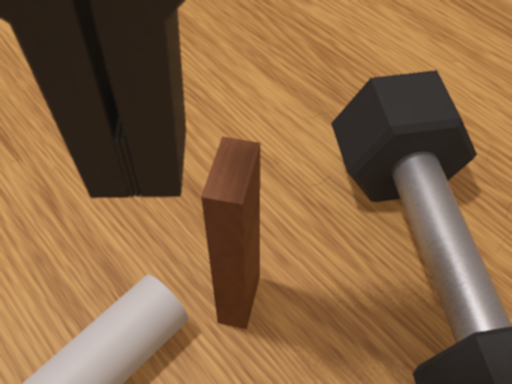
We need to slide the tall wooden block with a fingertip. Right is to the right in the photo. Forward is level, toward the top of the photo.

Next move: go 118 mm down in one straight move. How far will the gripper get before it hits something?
All the way
